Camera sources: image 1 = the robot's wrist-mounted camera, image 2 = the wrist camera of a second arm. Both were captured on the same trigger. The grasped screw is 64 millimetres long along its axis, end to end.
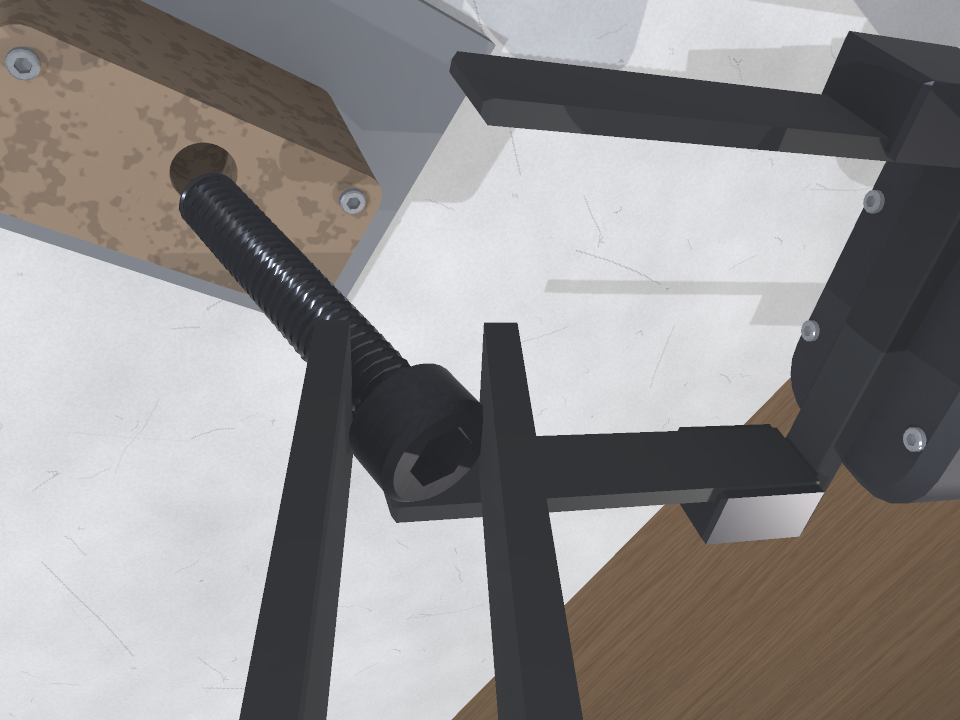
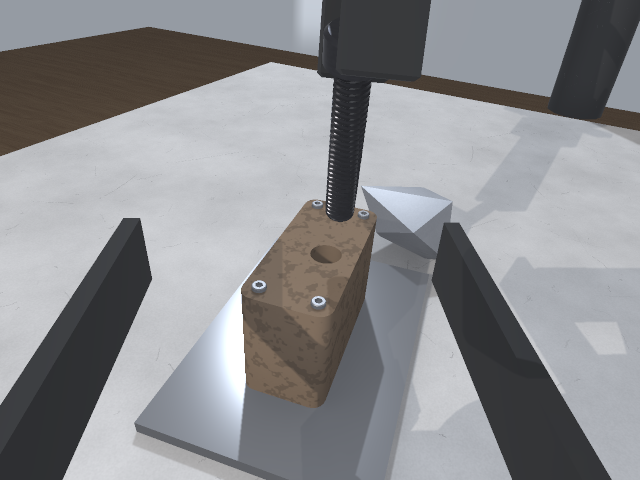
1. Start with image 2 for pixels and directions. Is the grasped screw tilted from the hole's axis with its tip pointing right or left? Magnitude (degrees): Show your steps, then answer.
Tip at [339, 211]
50 mm back along its center line: [352, 81]
If it were straight, that would be at [354, 56]
The difference has a component of 0.4 px left
At about 3.78 px/mm, that's 0.4 / 3.78 = 0.1 mm
Its rear end leans asin(0.1 / 50) = 0° that way
Final answer: 0°
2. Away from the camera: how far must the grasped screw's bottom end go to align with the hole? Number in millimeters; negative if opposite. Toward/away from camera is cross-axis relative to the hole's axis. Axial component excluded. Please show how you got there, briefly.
Image 2: tip at [339, 211], hole at [326, 254]
Image 1: tip at [208, 199], hole at [203, 173]
Let g be the gap along the axis, d the offset away from image 2's camera, and s the offset to the right in image 2
s ≈ 3.4 mm
In image 2 it looks 14.8 mm out along the axis: 0.81 g + 0.58 d - 0.01 s = 14.8
In image 1 it looks -0.3 mm across the axis (right is positive): -0.93 d + 0.36 s = -0.3
Solving: g = 17.1 mm, d = 1.6 mm
Final answer: -1.6
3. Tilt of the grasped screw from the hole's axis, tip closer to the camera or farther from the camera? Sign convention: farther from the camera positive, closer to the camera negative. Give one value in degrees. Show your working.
If it were straight, the grasped screw would be seen about 60° from end-on
It's seen about 41° from end-on
Its rear end leans 60 - 41 = 19° closer to the camera, so its tip points farther from the camera
Final answer: +19
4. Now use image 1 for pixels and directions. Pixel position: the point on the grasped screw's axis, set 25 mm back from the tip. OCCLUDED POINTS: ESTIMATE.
[285, 284]
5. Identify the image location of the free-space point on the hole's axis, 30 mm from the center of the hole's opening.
[225, 261]
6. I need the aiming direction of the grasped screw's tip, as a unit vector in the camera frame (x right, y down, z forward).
[-0.59, -0.57, 0.56]
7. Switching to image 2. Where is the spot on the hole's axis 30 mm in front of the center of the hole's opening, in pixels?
[332, 178]
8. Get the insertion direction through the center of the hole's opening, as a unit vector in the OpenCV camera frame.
[-0.06, 0.83, 0.56]
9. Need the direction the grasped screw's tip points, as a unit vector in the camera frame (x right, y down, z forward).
[-0.04, 0.61, 0.79]
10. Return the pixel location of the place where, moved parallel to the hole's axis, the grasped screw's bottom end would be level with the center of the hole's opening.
[335, 252]
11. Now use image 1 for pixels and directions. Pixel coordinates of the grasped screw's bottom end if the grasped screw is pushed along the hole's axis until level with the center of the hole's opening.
[196, 153]
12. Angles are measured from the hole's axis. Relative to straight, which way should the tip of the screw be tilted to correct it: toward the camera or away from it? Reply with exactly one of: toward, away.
away
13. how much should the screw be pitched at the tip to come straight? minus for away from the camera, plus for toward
-7°
